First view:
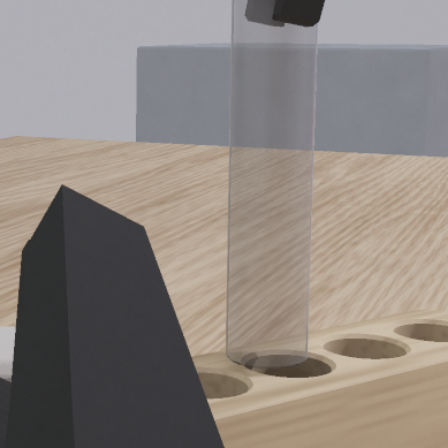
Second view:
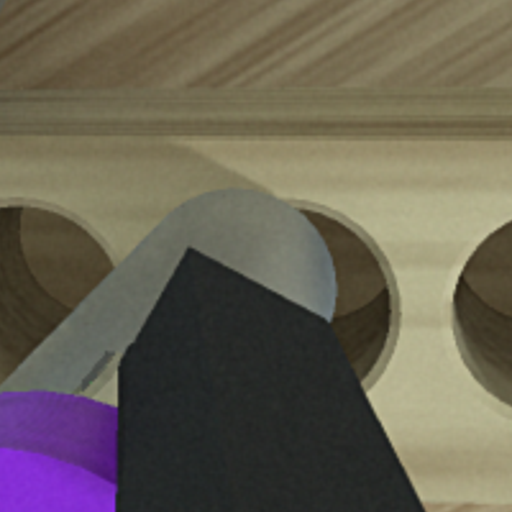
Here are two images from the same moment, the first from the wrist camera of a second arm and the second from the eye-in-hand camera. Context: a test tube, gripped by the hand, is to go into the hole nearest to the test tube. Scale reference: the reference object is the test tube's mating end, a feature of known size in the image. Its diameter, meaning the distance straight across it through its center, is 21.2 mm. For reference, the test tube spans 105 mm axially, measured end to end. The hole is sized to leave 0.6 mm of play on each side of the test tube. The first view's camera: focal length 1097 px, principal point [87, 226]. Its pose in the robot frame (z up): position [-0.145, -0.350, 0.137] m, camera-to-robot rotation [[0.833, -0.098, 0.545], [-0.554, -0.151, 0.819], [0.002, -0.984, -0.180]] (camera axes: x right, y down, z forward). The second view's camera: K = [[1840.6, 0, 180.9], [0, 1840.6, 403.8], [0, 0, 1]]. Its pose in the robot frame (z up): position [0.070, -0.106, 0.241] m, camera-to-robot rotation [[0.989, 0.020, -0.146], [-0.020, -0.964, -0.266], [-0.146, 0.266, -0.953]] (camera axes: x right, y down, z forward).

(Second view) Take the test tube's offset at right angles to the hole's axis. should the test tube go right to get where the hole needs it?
yes

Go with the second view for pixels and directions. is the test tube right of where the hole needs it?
no

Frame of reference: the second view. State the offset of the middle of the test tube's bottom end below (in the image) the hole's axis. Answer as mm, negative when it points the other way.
-3.0

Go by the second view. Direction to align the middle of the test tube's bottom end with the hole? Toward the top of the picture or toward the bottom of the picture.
down
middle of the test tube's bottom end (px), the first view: [266, 358]
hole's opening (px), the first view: [288, 363]
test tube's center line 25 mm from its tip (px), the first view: [268, 264]
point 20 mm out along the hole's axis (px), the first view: [290, 288]
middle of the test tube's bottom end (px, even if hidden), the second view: [237, 286]
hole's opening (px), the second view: [285, 312]
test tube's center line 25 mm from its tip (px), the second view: [205, 338]
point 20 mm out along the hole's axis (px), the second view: [265, 358]
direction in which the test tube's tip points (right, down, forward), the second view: [0.15, -0.26, 0.96]
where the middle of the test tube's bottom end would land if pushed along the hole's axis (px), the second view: [238, 283]
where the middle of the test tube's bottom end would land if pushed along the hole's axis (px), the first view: [265, 363]
